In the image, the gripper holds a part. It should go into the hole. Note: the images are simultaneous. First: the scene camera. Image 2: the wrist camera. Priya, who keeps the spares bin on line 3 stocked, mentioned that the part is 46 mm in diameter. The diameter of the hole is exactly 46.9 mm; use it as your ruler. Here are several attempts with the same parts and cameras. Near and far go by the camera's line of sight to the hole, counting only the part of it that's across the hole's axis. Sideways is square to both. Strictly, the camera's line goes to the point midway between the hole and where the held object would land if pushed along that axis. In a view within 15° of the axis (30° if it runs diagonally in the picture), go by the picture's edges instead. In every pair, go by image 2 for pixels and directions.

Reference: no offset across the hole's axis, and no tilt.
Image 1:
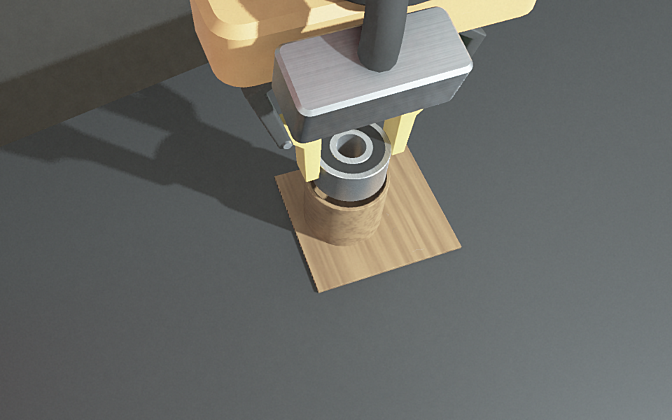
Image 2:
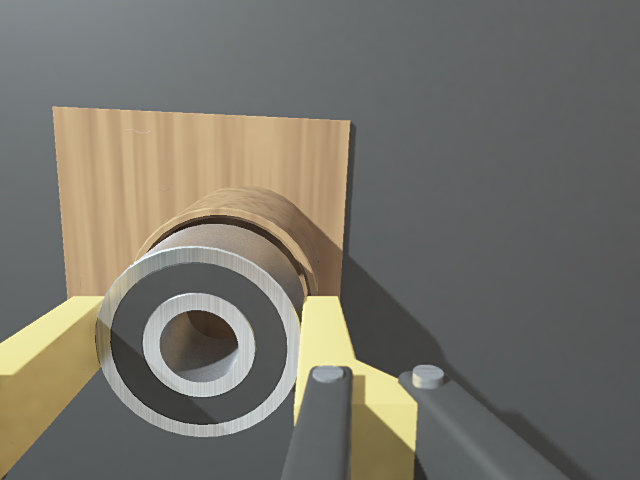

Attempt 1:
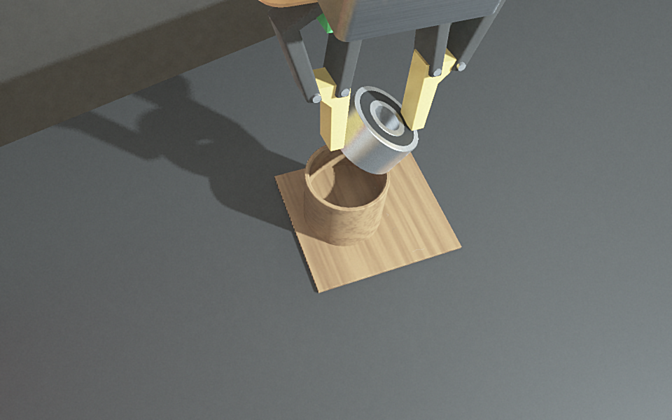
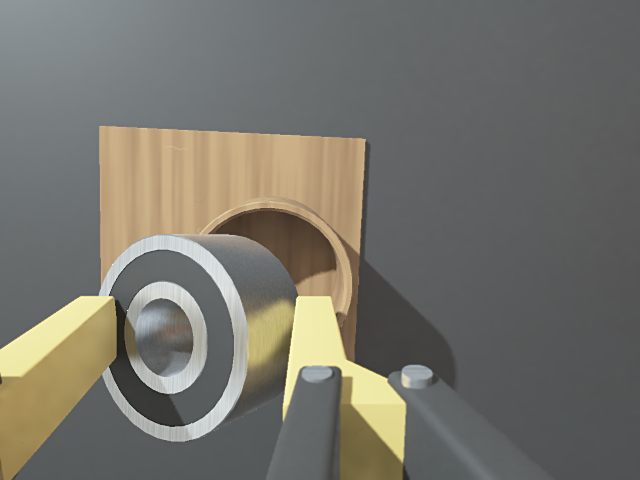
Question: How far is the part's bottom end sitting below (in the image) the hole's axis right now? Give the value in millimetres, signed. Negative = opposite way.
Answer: 4.4
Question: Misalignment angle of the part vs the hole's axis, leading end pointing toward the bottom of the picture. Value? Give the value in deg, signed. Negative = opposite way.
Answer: 6.2
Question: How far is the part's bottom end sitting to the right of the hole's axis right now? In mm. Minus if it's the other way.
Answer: -9.9
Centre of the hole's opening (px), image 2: (268,287)
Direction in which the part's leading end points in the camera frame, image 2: [0.47, 0.00, 0.88]
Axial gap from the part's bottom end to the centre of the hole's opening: 22.2 mm

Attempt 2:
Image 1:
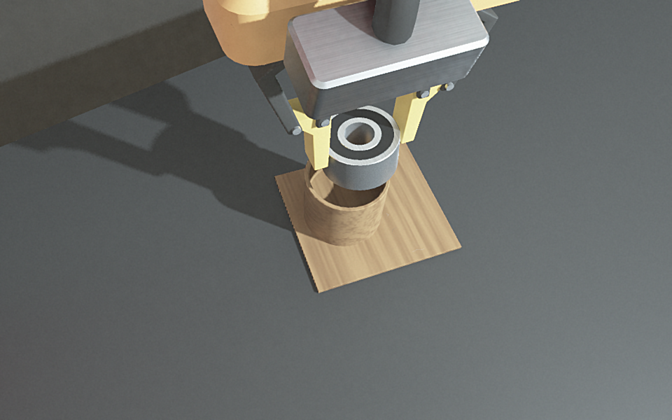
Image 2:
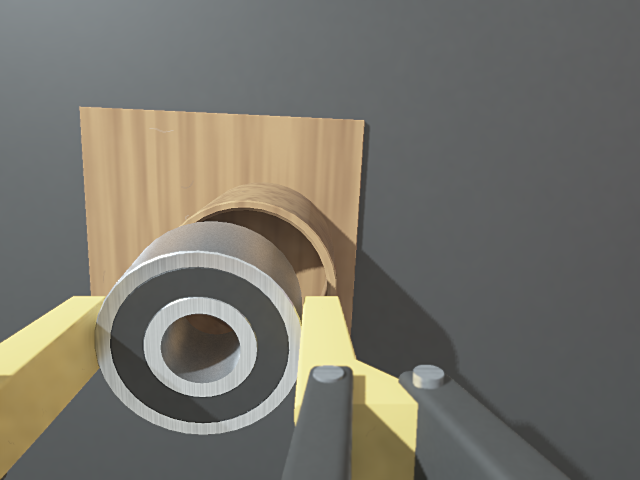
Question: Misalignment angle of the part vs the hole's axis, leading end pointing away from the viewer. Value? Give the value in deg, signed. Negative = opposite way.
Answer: -2.8
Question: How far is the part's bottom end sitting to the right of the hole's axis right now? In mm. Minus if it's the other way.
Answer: -5.8
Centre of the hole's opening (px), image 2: (246,290)
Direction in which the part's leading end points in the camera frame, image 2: [-0.06, -0.31, 0.95]
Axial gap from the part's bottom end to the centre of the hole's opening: 12.2 mm

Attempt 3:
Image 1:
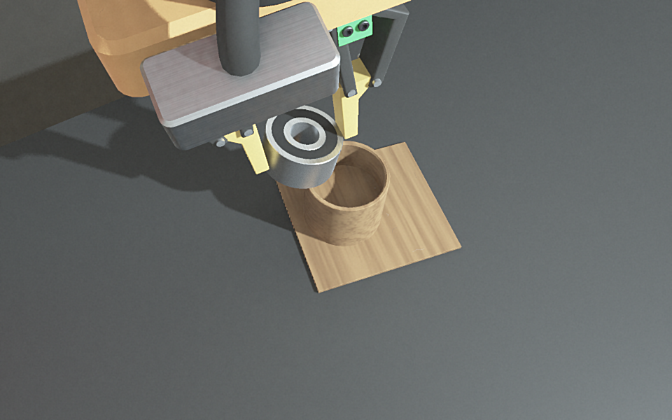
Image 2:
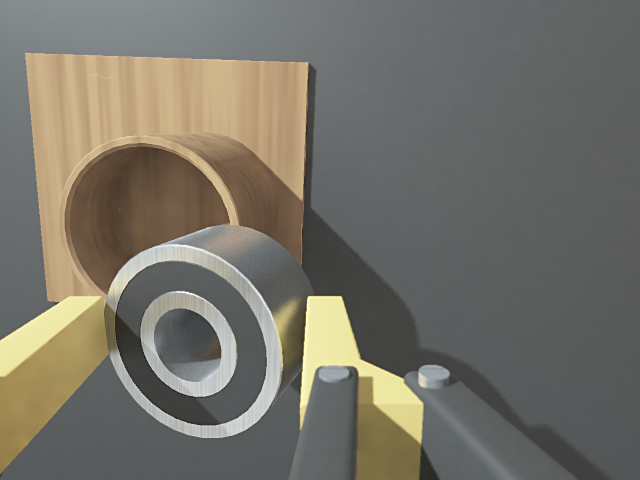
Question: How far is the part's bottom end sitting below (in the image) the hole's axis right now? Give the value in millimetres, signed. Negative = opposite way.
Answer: 18.6
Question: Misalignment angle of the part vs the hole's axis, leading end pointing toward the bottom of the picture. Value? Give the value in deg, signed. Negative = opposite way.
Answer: 0.4
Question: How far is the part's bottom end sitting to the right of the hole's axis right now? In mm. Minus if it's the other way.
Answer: 25.5
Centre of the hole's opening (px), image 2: (147,234)
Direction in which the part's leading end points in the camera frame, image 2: [0.33, -0.22, 0.92]
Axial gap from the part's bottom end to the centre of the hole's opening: 4.6 mm

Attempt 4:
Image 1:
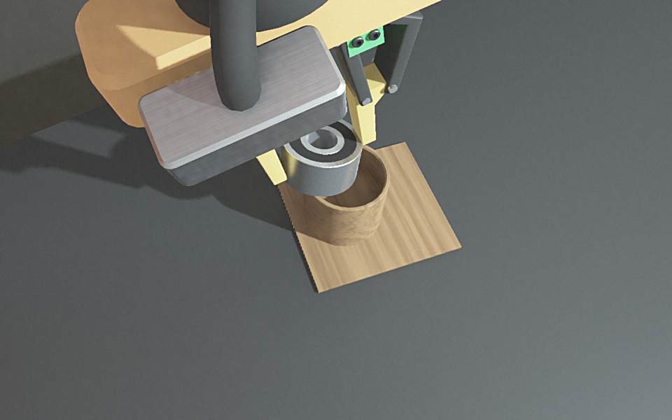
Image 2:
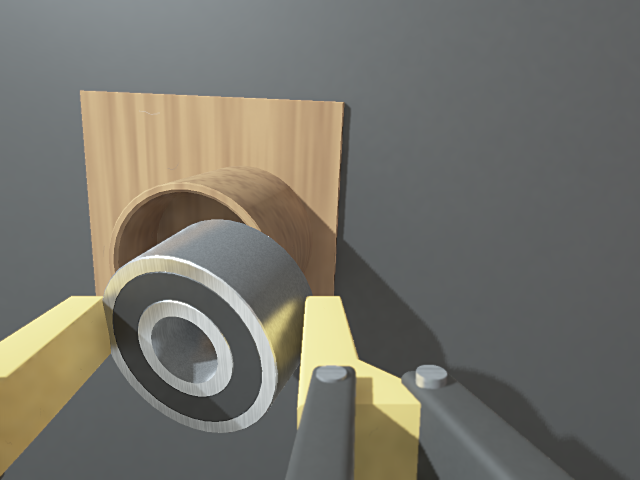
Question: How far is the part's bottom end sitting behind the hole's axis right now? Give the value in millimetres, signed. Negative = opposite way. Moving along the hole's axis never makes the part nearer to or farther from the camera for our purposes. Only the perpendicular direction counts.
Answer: -12.6
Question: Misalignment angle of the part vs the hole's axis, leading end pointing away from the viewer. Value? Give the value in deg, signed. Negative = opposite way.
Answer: -11.6
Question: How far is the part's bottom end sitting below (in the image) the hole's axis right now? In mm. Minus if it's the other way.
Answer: 14.2
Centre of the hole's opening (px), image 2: (188,272)
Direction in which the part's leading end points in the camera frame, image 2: [0.36, -0.37, 0.86]
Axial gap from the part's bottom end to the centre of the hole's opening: 11.0 mm

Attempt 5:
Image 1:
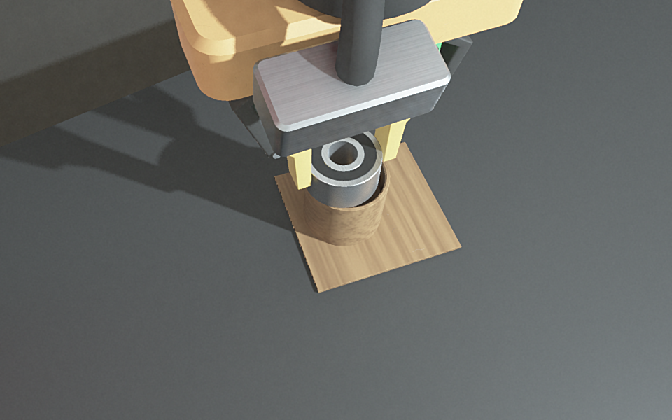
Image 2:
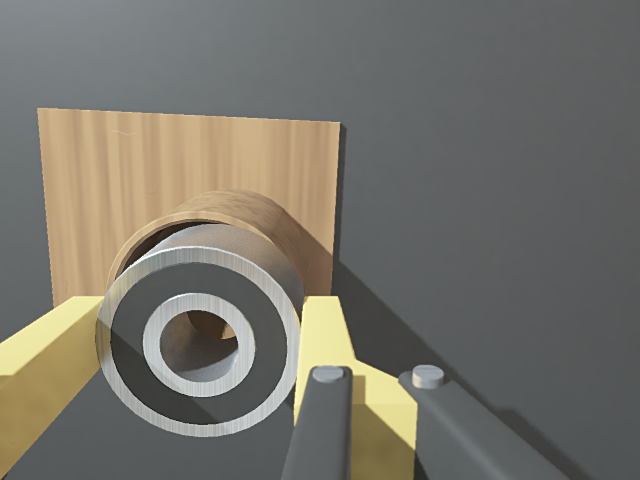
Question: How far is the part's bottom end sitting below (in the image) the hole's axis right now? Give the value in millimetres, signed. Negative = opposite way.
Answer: -0.1
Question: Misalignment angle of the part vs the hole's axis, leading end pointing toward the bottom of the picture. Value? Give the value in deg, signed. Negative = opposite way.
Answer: -0.4
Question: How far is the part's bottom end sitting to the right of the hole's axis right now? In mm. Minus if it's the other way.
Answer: 4.5
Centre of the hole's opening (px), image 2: (203,308)
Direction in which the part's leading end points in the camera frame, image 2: [0.00, -0.24, 0.97]
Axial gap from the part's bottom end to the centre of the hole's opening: 0.6 mm
